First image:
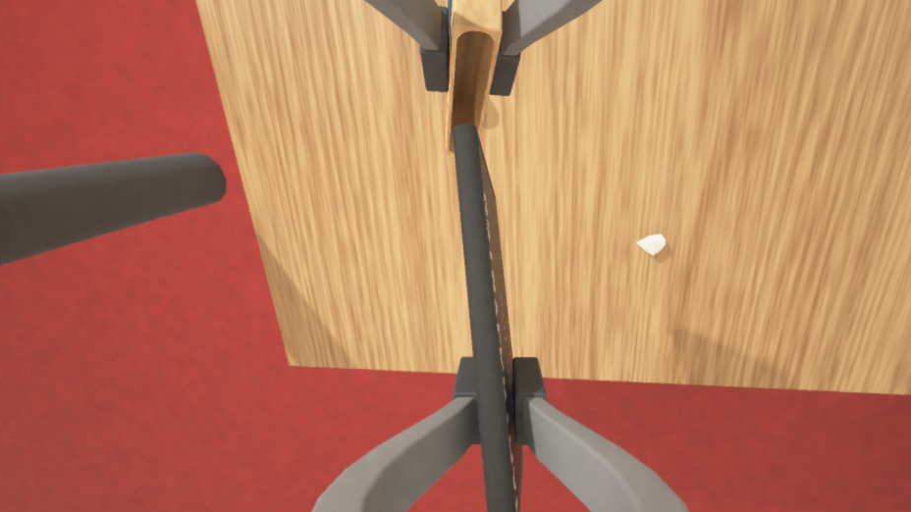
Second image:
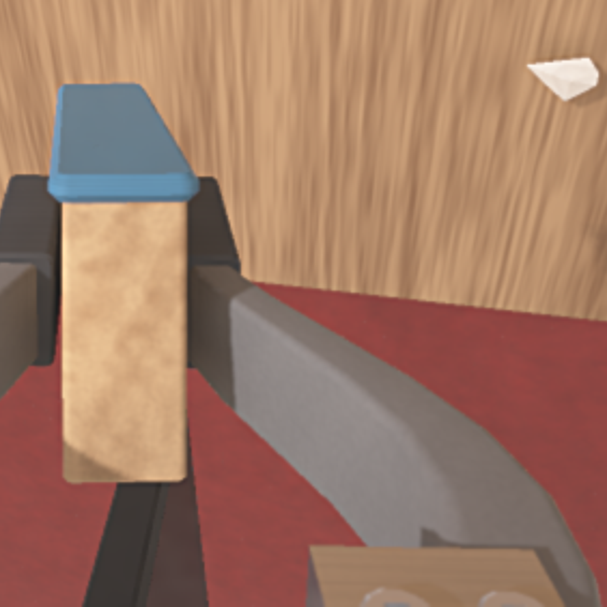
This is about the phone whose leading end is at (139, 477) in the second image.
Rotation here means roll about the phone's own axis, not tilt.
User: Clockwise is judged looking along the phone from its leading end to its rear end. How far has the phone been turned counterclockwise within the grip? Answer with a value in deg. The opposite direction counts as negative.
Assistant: -5

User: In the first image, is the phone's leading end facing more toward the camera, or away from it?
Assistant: Away
